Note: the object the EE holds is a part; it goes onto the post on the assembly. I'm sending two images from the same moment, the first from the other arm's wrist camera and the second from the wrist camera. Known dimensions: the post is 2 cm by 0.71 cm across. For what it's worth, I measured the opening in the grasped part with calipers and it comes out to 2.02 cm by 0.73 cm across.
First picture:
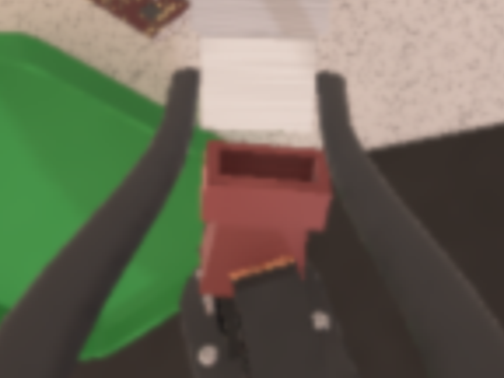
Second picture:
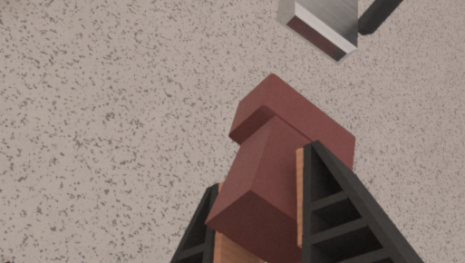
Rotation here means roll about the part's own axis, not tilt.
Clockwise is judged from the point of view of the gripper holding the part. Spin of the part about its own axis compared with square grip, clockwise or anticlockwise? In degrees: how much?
Anticlockwise, 15 degrees
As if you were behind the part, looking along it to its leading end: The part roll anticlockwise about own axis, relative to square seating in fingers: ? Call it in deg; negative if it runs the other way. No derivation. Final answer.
15
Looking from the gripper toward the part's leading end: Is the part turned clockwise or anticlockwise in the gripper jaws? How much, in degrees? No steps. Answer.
Anticlockwise, 15 degrees
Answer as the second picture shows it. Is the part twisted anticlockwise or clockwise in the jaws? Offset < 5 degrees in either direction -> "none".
Anticlockwise
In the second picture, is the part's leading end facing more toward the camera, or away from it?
Away
